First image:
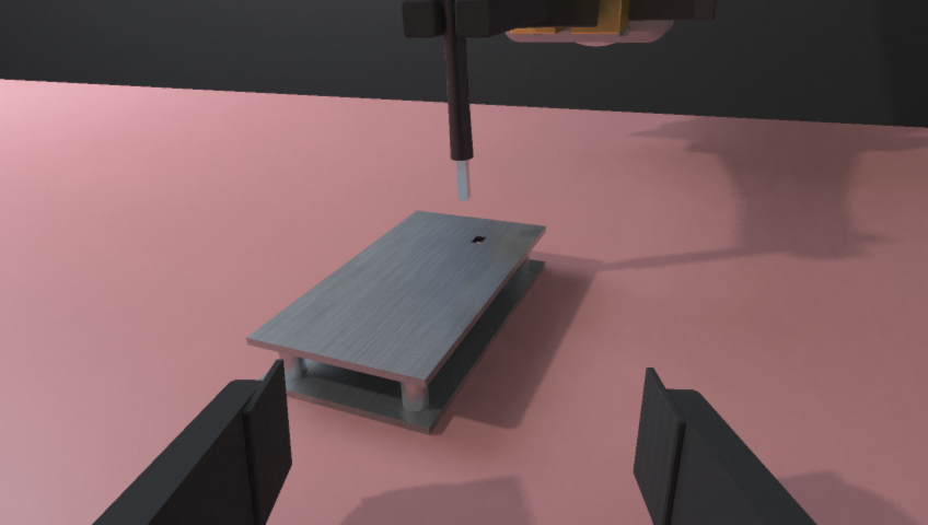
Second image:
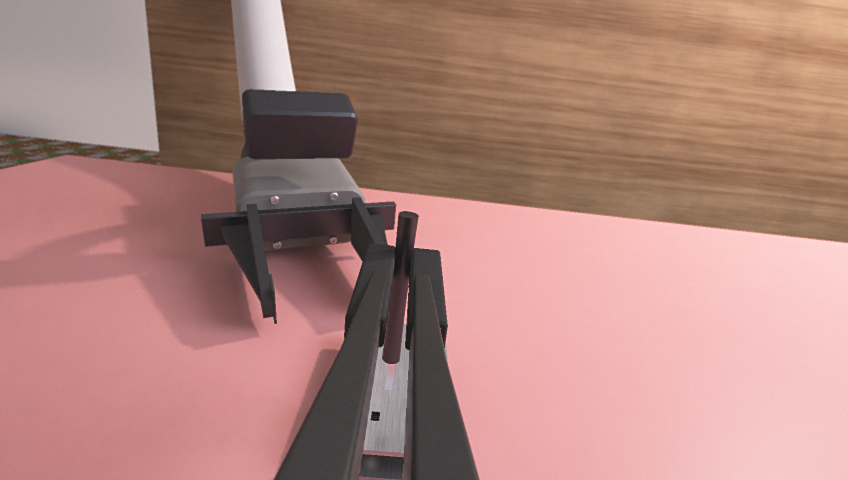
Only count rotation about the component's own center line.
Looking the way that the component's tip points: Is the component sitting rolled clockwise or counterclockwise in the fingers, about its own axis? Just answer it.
Counterclockwise
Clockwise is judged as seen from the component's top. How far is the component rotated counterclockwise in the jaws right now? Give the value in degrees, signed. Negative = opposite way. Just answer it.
12
